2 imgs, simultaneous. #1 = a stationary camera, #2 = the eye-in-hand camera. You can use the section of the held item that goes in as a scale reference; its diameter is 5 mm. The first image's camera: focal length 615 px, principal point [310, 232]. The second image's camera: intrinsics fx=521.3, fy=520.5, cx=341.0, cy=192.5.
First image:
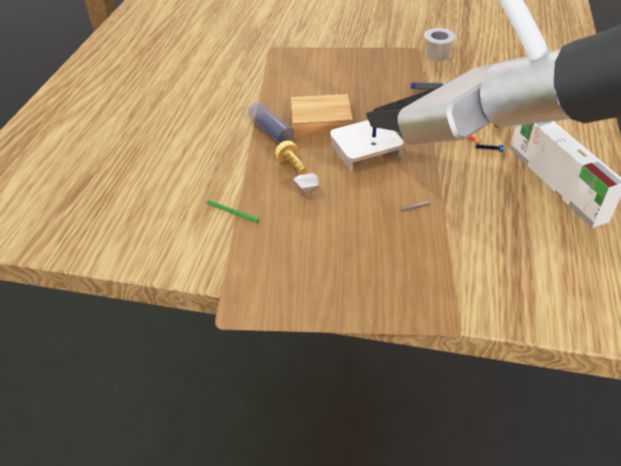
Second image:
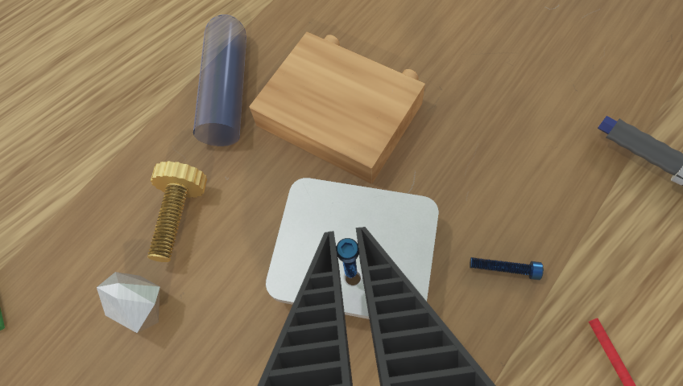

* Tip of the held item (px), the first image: [374, 136]
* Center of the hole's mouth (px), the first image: [373, 143]
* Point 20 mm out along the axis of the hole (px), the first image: [374, 127]
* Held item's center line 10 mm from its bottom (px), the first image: [374, 128]
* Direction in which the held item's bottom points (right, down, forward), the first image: [0.02, 0.70, 0.71]
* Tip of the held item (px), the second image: [350, 271]
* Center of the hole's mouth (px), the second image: [352, 277]
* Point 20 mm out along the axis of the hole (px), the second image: [351, 263]
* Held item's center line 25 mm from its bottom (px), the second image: [347, 252]
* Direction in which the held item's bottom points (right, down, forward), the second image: [0.06, 0.40, 0.91]
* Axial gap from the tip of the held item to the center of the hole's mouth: 0.0094 m
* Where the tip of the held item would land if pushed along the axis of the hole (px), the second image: [351, 278]
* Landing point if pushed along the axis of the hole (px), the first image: [373, 143]
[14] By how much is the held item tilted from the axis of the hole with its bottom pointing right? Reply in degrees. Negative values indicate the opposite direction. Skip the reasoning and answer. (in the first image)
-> 0
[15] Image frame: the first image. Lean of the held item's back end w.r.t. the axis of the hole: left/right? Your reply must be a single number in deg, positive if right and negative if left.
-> 0
